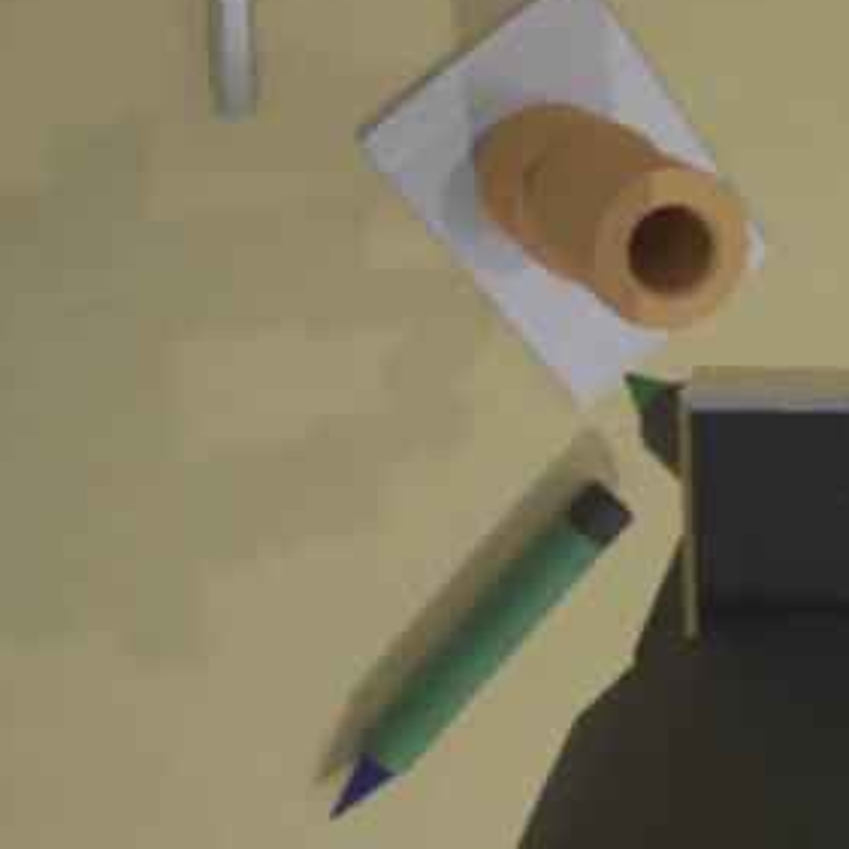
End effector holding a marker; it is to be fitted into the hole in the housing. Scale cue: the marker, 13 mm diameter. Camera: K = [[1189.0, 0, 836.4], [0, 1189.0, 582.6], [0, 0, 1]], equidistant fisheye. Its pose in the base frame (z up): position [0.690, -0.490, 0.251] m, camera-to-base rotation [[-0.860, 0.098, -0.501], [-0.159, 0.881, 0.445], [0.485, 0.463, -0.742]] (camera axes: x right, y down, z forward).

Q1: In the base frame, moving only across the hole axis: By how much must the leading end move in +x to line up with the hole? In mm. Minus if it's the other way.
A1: -5.5
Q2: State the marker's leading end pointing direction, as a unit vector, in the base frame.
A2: [0.02, 0.00, -1.00]
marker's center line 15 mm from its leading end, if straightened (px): x=661, y=407
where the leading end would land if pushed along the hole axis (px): x=627, y=376
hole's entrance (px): x=673, y=250
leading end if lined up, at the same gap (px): x=673, y=250
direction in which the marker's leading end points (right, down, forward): [-0.50, -0.46, 0.73]
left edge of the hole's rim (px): x=629, y=257
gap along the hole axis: 0.2 mm
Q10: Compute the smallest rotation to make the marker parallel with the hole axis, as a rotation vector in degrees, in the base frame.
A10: [0, 1, 0]
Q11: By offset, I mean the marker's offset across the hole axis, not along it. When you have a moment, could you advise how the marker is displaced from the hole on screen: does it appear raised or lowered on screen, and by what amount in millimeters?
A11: Lowered, 20.0 mm
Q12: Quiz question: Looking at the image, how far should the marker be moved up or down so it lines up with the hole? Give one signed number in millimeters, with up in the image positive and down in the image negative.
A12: +20.0 mm
